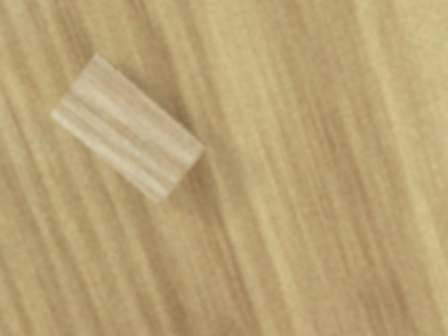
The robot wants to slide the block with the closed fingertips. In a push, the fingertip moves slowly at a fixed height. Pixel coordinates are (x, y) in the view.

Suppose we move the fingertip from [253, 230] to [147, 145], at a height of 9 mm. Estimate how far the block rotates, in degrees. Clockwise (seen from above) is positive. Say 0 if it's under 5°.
0
